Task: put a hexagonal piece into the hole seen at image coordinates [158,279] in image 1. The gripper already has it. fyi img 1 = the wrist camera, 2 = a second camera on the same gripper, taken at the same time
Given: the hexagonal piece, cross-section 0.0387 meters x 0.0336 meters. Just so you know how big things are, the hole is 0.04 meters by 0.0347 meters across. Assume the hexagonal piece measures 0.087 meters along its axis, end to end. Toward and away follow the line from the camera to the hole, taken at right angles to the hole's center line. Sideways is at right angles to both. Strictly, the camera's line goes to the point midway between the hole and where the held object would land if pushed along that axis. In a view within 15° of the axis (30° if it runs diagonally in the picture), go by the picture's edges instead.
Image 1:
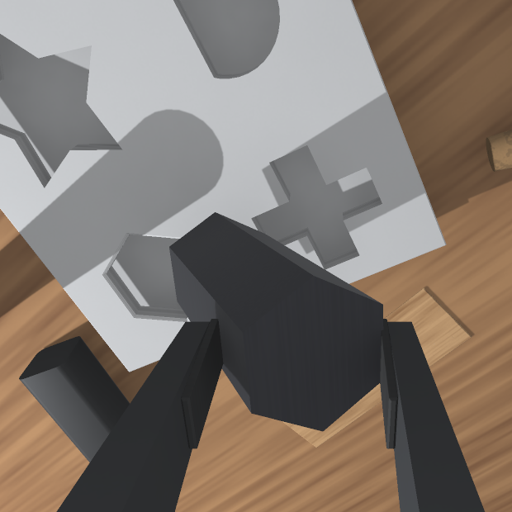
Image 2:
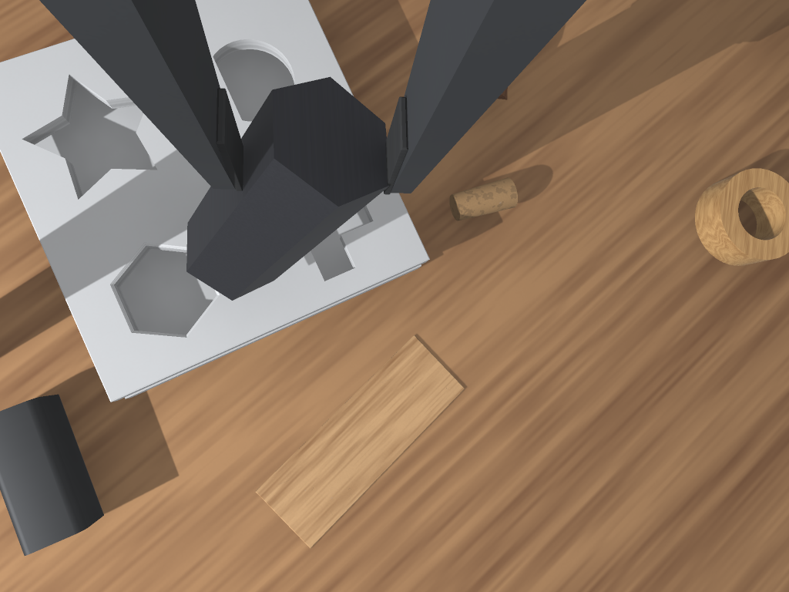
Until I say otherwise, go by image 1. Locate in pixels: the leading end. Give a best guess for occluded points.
x=221, y=266
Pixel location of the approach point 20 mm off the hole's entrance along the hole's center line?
x=144, y=305
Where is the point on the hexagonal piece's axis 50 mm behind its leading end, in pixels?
x=266, y=309
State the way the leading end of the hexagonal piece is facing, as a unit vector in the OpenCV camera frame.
[-0.42, -0.31, 0.85]
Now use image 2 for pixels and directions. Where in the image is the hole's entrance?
x=165, y=289
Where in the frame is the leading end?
x=232, y=252
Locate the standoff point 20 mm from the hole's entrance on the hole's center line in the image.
x=151, y=283
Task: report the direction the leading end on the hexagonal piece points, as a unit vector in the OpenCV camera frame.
[-0.54, 0.28, 0.79]
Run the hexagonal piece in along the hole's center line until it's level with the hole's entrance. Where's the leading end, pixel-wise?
x=236, y=259
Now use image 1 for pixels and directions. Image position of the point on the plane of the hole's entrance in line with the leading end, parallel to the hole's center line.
x=227, y=249
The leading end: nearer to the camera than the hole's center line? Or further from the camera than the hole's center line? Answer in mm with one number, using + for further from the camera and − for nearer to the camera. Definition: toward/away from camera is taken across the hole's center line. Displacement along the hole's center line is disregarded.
-24
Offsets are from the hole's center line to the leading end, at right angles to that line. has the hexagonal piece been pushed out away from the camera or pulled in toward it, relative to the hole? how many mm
pulled in toward the camera, 24 mm
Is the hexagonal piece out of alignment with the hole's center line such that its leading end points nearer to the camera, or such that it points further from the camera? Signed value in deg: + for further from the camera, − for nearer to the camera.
21
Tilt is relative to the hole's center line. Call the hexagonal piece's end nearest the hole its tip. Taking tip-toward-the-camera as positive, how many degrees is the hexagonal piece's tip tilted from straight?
-21 degrees
